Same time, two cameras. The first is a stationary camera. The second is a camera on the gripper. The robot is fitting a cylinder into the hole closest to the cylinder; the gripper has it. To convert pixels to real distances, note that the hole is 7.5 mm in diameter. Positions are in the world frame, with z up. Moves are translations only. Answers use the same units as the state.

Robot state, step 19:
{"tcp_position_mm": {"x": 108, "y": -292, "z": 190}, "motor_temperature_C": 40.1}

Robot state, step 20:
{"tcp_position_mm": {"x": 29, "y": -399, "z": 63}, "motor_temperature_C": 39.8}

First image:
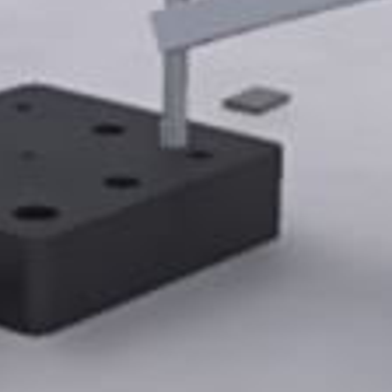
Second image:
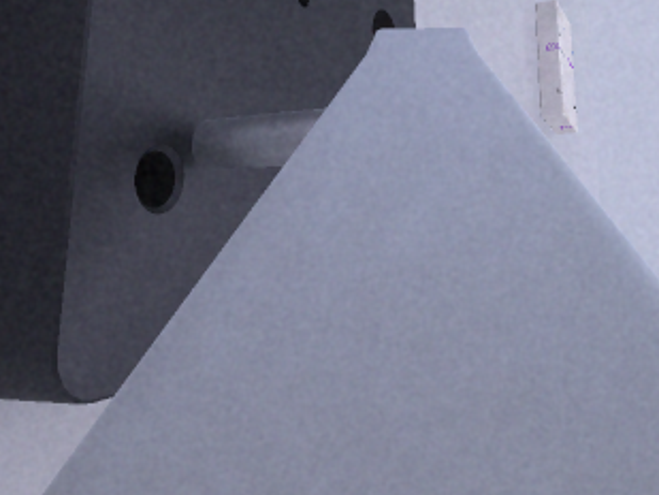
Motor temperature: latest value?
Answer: 39.8 C
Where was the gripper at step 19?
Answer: {"x": 108, "y": -292, "z": 190}
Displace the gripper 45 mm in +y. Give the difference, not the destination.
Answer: {"x": 0, "y": 45, "z": 0}
